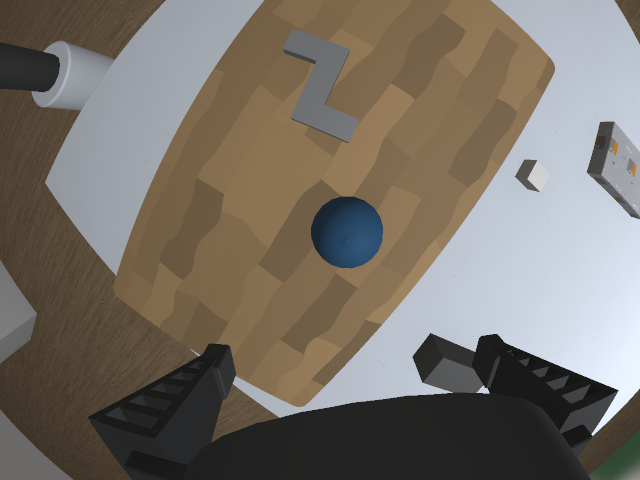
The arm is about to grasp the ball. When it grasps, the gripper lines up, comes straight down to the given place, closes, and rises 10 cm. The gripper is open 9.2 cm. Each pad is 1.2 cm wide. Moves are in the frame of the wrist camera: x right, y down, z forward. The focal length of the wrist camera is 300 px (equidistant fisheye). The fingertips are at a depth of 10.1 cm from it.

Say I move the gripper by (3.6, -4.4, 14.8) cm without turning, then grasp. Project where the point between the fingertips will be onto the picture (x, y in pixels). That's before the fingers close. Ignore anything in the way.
(379, 240)

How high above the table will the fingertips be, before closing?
4.5 cm

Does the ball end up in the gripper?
No

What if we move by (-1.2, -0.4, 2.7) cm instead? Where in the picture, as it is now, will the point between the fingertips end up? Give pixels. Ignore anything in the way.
(323, 331)

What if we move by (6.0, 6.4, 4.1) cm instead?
(446, 424)
